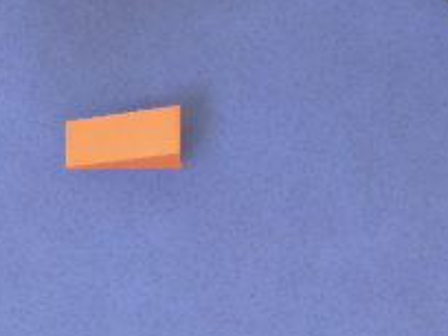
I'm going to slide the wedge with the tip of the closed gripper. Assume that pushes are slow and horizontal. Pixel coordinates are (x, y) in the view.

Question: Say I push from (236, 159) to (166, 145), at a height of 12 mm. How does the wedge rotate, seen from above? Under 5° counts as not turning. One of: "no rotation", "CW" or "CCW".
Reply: no rotation
